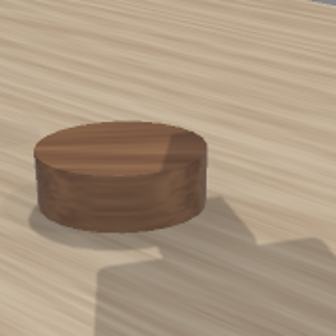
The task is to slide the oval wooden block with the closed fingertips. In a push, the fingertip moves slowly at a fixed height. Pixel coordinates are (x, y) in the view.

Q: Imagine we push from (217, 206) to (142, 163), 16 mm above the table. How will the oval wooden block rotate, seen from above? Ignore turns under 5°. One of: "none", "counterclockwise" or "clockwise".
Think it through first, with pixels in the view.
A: In the view, it goes mostly left.
The center of mass is at (120, 175). Projected to the push's height, it's at (120, 170).
The push's line passes above the center of mass.
Pushing left, above the center of mass, turns it counterclockwise.
Answer: counterclockwise
